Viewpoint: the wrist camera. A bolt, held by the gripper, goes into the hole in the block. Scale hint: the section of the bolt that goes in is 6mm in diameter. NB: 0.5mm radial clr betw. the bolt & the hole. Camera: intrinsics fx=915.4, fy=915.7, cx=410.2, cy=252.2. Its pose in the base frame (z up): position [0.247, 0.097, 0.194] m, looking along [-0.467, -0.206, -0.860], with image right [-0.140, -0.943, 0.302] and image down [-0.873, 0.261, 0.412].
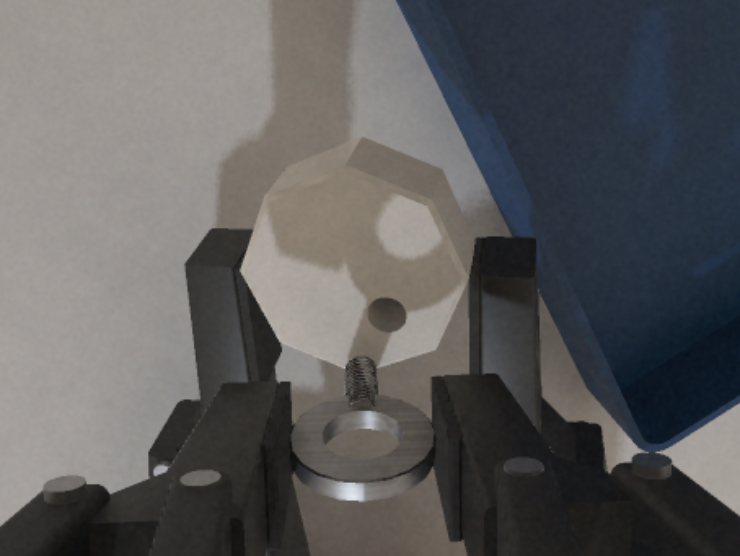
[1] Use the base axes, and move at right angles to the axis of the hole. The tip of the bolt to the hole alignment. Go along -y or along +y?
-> -y
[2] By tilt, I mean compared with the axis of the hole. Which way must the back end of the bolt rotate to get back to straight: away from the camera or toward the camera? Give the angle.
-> Away from the camera, 4°
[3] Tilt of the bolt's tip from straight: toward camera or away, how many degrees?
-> Away, 4°
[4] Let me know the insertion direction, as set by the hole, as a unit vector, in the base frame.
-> [-0.07, -0.43, -0.90]
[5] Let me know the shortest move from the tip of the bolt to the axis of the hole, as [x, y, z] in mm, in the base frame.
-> [10.5, -5.9, 2.0]
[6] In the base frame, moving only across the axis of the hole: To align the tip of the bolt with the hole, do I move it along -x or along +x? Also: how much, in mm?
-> 10.5 mm +x
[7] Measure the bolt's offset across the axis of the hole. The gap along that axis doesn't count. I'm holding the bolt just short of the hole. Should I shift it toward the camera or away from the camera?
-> I should shift it toward the camera.
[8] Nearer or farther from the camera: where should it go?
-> nearer
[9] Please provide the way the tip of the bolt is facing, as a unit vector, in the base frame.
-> [-0.05, -0.24, -0.97]
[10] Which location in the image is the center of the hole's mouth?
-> [386, 315]
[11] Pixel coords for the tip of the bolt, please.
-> [360, 369]
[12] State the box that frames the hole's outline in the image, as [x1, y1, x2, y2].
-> [367, 297, 406, 332]
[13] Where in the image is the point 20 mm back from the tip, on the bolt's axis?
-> [362, 435]
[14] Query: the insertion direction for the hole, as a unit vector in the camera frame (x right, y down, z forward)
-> [0.14, -0.42, 0.90]
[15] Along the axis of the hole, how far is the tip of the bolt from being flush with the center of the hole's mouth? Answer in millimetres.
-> 0.7 mm
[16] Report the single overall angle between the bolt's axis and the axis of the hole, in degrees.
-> 12
